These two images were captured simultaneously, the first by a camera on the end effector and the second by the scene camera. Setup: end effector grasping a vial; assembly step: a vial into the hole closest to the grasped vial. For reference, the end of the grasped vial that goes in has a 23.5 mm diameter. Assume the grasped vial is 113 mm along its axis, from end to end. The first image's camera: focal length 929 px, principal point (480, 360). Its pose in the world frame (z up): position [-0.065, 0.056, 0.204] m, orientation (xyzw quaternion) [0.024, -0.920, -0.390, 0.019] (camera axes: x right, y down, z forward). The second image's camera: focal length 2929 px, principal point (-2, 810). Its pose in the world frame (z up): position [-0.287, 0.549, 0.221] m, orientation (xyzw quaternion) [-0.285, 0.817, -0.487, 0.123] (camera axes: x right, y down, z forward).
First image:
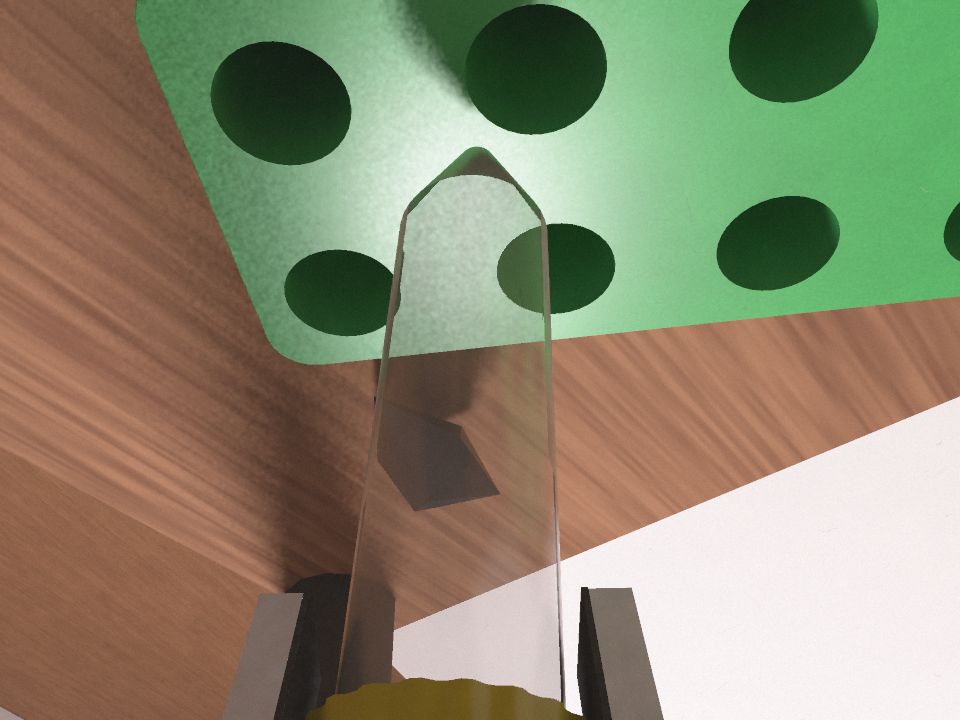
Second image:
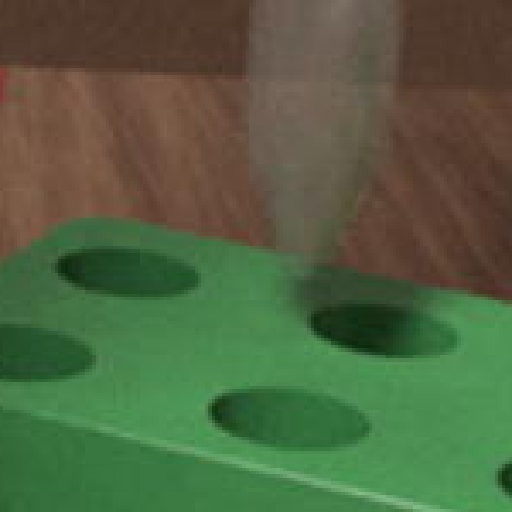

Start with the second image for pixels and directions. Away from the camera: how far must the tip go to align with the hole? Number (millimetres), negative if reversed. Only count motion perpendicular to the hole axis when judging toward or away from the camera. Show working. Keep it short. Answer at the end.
The second image: tip at (303, 273), hole at (383, 330)
The first image: tip at (477, 160), hole at (535, 72)
Let g be the gap along the axis, d the offset away from the second image's camera, and s the offset to the right in the second image
s ≈ -14.0 mm
In the second image it looks 7.3 mm out along the axis: 0.94 g + 0.34 d + 0.01 s = 7.3
In the first image it looks 13.2 mm out along the axis: 0.49 g - 0.84 d - 0.23 s = 13.2
Solving: g = 10.1 mm, d = -6.0 mm
Answer: 6.0

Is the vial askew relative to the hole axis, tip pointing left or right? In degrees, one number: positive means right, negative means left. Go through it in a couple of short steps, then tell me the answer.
Tip at (303, 273)
30 mm back along its center line: (321, 87)
If it were straight, that would be at (328, 89)
The difference has a component of 7.4 px left
At about 6.45 px/mm, that's 7.4 / 6.45 = 1.1 mm
Its back end leans asin(1.1 / 30) = 2° that way, so its tip points right
Answer: 2

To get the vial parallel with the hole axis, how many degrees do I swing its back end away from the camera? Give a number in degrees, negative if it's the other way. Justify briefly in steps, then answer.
If it were straight, the vial would be seen about 71° from end-on
It's seen about 72° from end-on
Its back end leans 72 - 71 = 1° away from the camera, so its tip points towards the camera
Answer: -1
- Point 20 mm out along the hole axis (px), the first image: (543, 136)
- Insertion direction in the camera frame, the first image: [-0.02, -0.72, 0.70]
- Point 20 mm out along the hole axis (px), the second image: (400, 212)
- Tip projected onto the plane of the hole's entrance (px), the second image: (295, 332)
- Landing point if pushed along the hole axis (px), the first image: (476, 129)
